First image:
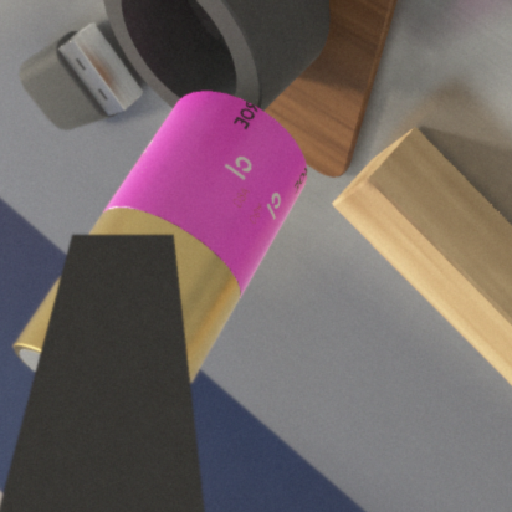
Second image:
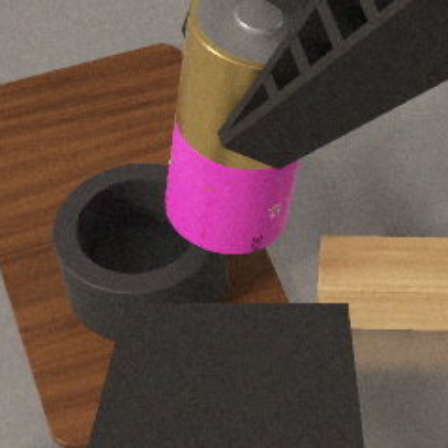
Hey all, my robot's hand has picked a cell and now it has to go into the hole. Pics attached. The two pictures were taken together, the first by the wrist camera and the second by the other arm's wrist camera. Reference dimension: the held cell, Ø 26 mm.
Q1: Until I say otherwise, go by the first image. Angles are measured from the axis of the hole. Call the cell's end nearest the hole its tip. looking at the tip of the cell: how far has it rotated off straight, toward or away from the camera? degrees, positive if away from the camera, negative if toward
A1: +5°

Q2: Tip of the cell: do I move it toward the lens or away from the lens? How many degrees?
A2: Toward the lens, 5°

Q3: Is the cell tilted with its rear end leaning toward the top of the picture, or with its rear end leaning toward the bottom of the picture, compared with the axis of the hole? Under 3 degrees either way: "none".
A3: Down

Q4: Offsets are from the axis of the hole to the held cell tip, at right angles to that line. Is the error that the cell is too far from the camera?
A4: No

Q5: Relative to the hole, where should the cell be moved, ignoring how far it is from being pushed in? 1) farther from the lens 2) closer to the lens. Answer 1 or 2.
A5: 1
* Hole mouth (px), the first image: [177, 46]
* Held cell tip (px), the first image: [239, 148]
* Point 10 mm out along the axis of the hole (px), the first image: [138, 82]
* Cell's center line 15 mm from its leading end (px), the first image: [197, 215]
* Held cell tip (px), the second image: [225, 209]
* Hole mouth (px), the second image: [136, 225]
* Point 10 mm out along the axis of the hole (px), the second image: [130, 193]
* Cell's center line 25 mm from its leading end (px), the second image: [241, 121]
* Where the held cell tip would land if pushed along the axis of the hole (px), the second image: [228, 226]
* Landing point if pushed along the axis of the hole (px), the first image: [259, 127]
